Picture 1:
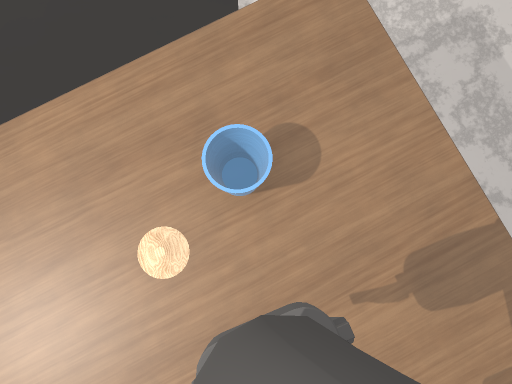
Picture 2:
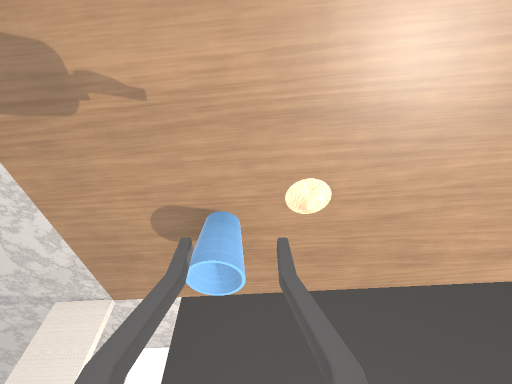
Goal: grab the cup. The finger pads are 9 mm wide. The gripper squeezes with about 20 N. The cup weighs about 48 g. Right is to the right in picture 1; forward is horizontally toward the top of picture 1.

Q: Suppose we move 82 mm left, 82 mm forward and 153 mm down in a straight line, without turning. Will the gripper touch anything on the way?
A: Yes
